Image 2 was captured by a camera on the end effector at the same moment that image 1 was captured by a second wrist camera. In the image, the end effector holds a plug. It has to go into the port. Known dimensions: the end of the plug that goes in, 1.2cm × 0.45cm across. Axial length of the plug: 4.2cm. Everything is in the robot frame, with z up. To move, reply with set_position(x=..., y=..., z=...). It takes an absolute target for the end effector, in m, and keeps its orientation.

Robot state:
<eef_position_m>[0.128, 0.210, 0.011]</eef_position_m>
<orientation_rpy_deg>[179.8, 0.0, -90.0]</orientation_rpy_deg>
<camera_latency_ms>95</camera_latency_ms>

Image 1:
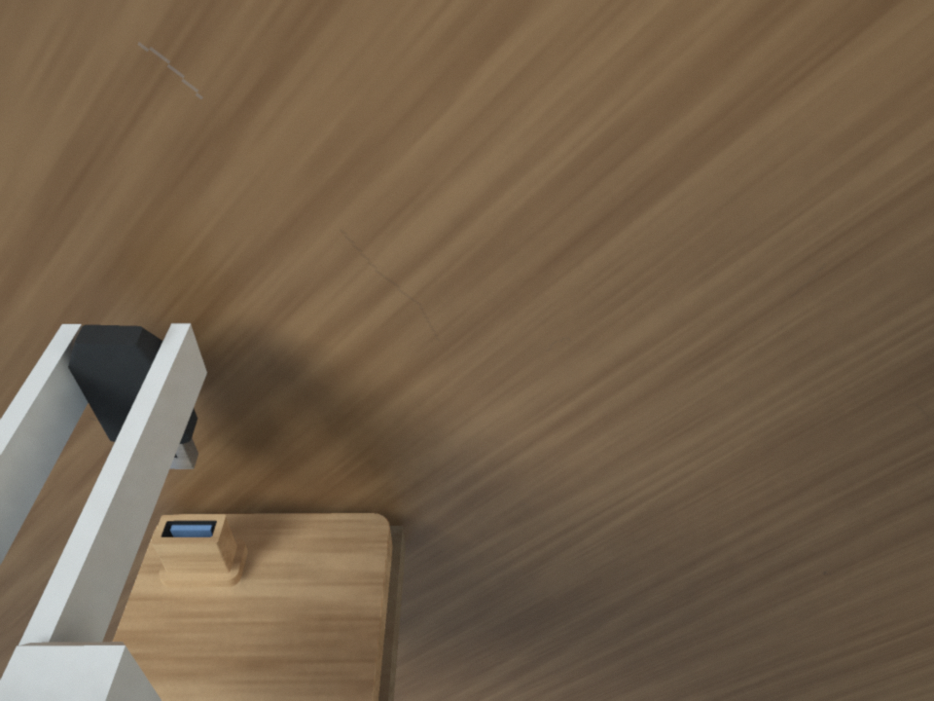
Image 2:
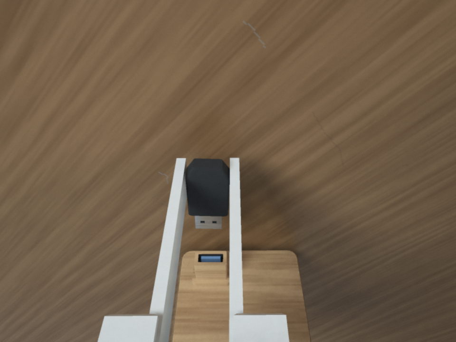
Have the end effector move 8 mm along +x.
set_position(x=0.136, y=0.210, z=0.011)
